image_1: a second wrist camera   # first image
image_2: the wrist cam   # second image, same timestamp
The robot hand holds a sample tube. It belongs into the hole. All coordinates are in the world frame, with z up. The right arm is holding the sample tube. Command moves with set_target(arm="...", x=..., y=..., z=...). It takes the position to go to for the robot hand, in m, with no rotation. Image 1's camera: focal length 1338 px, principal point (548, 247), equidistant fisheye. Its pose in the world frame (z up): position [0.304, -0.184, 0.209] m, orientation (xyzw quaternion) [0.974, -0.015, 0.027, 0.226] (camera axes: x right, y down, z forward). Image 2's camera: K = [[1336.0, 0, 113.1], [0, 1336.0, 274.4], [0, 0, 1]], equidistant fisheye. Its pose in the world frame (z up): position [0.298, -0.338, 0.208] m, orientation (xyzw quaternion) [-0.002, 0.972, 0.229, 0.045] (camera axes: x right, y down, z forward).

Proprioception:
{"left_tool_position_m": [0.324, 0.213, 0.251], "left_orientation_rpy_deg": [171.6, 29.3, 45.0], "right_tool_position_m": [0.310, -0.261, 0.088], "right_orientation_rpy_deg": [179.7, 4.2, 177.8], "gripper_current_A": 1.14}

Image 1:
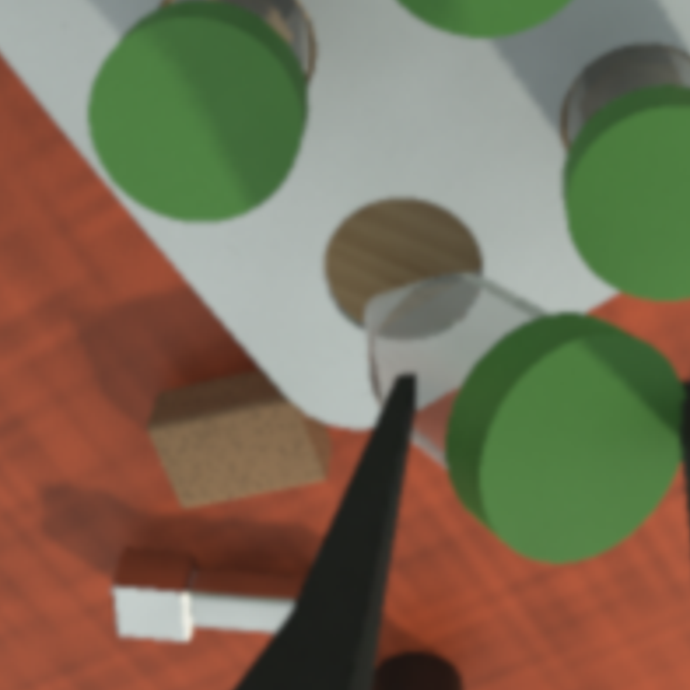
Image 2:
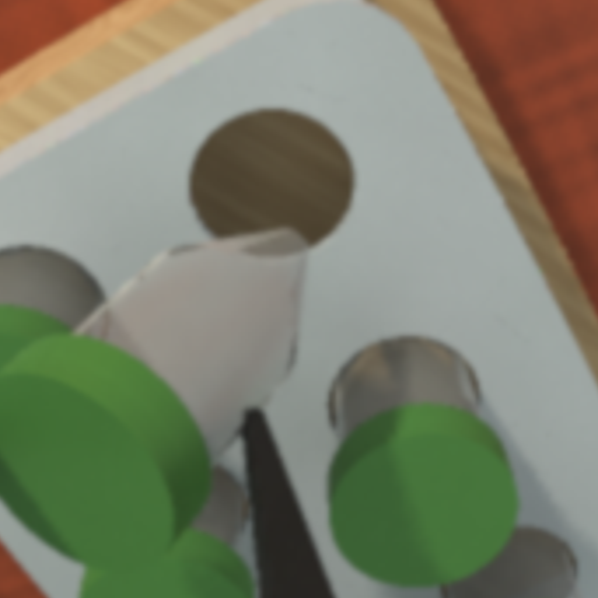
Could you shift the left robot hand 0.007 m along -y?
set_target(arm="left", x=0.324, y=0.206, z=0.251)
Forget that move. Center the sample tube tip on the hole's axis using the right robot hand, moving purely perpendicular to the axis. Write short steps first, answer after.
Now at [0.310, -0.261, 0.088]
Move by [0.002, -0.002, 0.000]
x: 0.310 + 0.002 = 0.312
y: -0.261 - 0.002 = -0.263
z: 0.088 + 0.000 = 0.088
So: set_target(arm="right", x=0.312, y=-0.263, z=0.088)
